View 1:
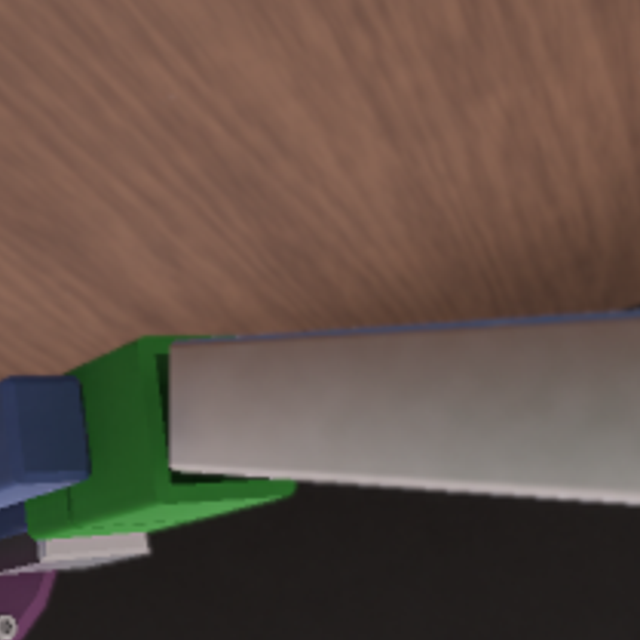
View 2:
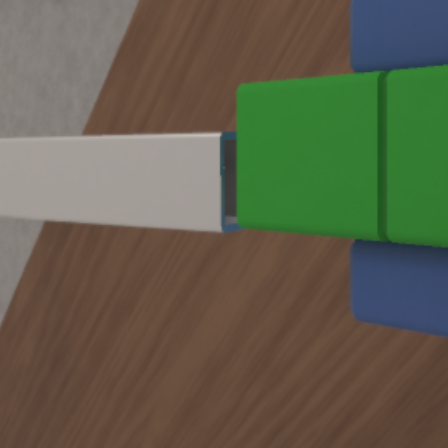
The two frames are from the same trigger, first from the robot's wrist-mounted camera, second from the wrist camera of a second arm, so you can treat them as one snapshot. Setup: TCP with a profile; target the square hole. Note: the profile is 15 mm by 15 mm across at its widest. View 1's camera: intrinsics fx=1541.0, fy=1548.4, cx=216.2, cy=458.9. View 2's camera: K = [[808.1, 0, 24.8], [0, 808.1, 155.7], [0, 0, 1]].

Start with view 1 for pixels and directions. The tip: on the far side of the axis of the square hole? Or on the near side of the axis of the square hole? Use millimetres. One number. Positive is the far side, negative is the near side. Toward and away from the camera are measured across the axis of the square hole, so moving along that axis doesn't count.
-3.6
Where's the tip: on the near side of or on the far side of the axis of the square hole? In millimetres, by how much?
3.6 mm to the near side
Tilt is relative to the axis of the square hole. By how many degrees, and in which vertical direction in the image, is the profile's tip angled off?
11° up
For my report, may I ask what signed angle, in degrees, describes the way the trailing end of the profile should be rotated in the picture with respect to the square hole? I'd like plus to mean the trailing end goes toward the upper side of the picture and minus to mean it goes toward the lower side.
+11°
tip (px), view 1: (223, 405)
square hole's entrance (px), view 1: (218, 417)
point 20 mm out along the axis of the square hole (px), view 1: (315, 383)
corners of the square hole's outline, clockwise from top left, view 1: (154, 353), (263, 352), (279, 478), (170, 485)
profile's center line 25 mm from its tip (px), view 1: (357, 406)
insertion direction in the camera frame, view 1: [-0.54, 0.17, 0.83]
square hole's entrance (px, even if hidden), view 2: (283, 156)
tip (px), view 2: (245, 180)
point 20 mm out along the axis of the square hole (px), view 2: (182, 156)
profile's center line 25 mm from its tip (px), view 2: (115, 178)
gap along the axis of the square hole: 7.0 mm
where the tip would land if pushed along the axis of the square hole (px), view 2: (283, 181)
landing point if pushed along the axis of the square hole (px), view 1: (192, 417)
